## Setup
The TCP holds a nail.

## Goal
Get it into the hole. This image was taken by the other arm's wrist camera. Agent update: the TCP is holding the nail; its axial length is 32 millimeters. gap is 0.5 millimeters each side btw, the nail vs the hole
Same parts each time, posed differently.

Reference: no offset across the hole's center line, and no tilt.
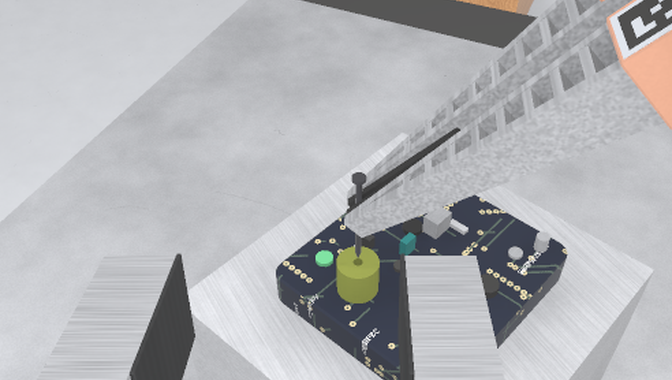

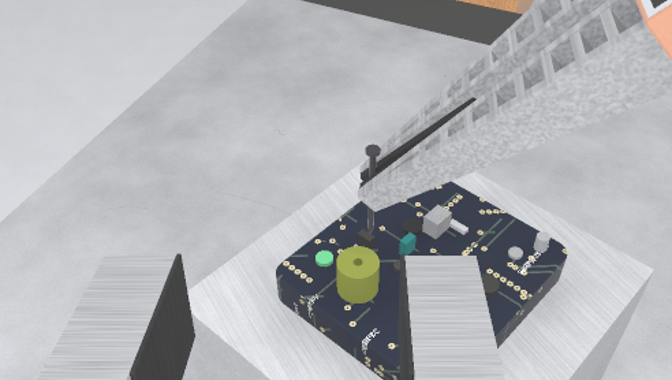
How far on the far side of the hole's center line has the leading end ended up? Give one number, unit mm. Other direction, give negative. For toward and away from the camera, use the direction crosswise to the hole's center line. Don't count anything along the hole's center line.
3.5
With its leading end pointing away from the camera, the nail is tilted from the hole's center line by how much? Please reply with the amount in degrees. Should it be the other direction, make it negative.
0
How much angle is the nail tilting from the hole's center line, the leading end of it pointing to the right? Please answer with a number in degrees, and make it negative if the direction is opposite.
0
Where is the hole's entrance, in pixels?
(358, 262)

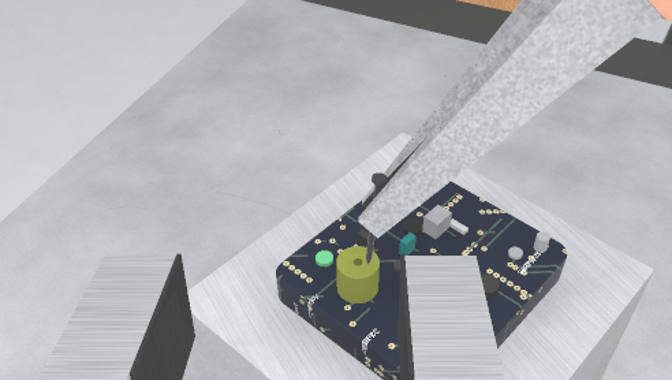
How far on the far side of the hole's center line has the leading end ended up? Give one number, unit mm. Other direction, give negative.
-5.4
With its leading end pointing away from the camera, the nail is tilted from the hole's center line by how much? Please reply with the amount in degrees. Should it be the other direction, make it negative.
-3
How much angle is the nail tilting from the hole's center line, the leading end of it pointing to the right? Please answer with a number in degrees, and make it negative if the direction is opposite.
-4
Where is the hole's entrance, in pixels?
(358, 262)

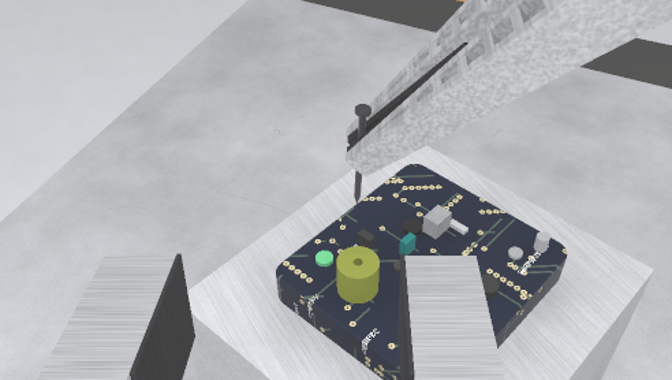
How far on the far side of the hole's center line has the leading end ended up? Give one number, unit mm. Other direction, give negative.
0.0
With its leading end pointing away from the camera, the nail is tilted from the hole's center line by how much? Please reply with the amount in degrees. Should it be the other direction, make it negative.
1
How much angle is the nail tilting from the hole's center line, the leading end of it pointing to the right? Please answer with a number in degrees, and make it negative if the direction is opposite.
-2
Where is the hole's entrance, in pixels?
(358, 262)
